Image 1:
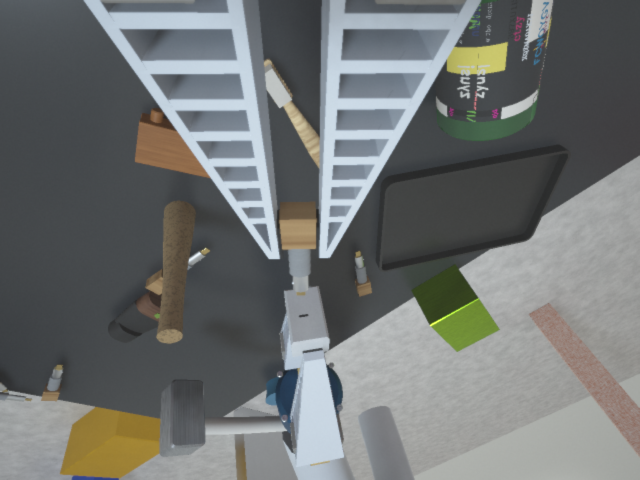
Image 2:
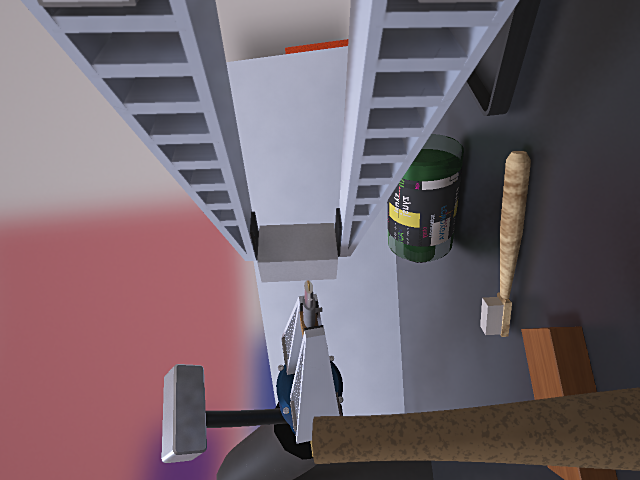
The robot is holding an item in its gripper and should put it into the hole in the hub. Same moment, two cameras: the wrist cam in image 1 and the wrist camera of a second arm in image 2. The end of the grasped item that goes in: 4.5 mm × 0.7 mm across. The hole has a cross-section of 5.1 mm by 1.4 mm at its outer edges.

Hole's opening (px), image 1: [303, 315]
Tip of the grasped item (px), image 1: [301, 294]
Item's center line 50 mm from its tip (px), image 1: [298, 230]
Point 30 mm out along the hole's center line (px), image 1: [302, 285]
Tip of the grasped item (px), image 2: [308, 280]
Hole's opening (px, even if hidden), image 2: [295, 266]
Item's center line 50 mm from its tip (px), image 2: [309, 325]
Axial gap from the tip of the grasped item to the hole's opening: 12 mm
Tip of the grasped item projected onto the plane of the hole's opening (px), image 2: [308, 266]
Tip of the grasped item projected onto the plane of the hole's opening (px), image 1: [301, 306]
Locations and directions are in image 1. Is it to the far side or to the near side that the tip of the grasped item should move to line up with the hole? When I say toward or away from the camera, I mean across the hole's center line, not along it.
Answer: Near side
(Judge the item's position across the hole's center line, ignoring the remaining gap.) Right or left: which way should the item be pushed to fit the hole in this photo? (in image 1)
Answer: It should be pushed to the right.
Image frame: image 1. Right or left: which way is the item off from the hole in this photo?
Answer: It's off to the left.
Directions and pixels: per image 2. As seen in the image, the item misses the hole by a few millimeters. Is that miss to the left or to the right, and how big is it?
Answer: To the right, 6 mm
